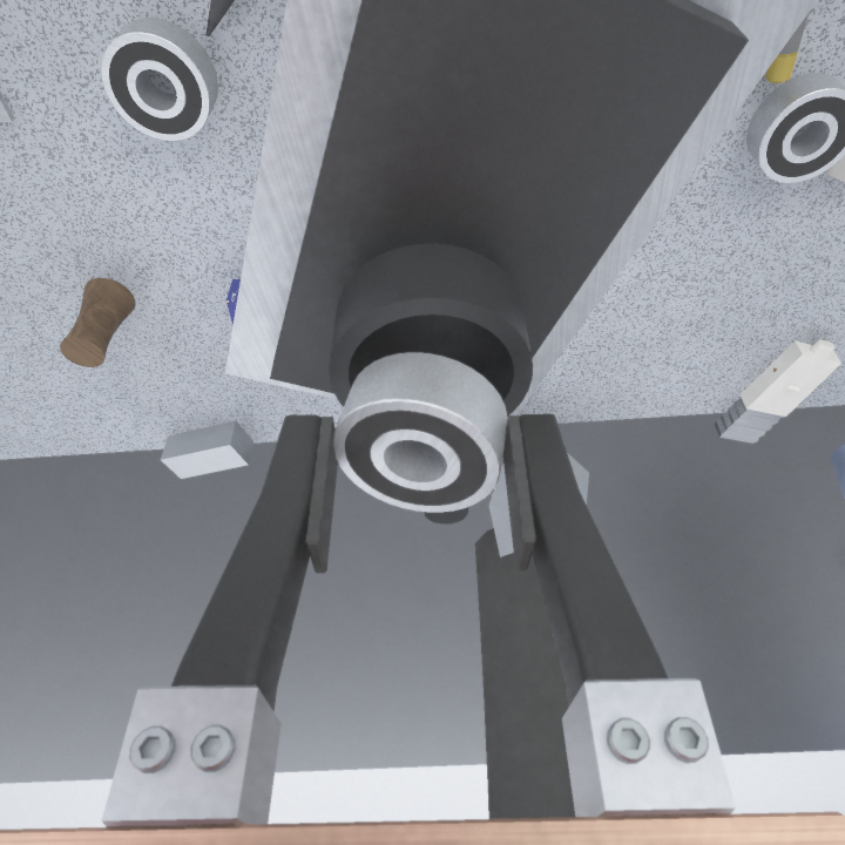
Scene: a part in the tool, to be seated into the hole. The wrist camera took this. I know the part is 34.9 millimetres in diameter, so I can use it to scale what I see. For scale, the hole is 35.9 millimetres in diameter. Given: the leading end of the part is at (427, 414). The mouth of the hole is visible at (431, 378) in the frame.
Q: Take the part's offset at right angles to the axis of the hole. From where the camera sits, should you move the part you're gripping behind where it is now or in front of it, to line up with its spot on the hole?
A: In front
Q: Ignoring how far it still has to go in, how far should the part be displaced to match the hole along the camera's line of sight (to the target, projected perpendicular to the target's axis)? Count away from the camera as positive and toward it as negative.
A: -5.7 mm
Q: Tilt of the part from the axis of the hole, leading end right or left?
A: right
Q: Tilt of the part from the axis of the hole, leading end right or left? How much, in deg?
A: right, 11°
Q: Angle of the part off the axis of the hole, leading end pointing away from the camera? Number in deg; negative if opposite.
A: +3
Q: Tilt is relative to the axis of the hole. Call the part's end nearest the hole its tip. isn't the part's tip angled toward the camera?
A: no
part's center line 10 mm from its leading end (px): (418, 448)
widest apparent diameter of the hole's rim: 165 px
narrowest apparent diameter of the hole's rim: 116 px
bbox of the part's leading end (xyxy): [351, 353, 507, 465]
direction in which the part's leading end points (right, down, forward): [0.18, -0.72, 0.67]
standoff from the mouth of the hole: 5.3 mm
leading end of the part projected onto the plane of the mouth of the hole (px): (427, 396)
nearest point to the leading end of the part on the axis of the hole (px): (431, 396)
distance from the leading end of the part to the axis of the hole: 5.8 mm
